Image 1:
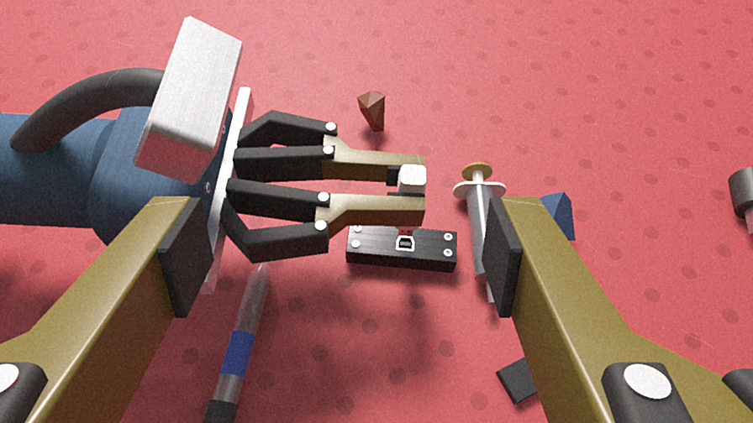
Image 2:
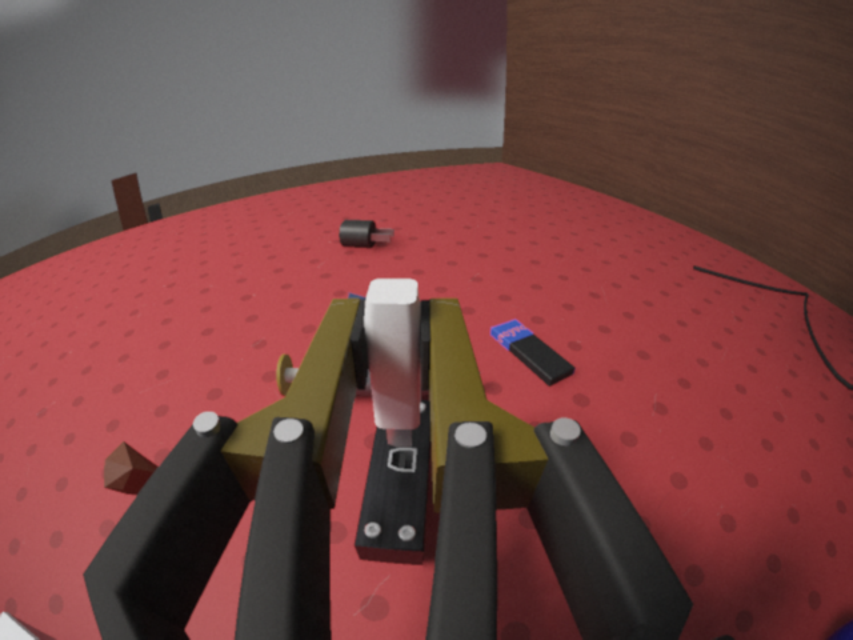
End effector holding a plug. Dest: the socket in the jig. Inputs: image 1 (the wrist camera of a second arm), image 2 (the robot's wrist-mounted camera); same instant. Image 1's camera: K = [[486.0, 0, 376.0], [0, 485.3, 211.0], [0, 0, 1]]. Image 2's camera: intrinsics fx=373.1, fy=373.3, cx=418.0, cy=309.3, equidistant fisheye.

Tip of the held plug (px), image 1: (405, 230)
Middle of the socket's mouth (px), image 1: (405, 243)
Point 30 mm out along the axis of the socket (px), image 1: (409, 216)
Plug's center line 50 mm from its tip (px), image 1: (412, 179)
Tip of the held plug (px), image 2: (400, 437)
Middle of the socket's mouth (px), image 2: (402, 459)
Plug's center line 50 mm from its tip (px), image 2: (393, 305)
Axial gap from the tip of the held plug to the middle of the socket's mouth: 14 mm
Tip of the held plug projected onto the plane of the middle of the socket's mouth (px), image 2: (401, 462)
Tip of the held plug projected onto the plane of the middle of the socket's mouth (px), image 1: (403, 242)
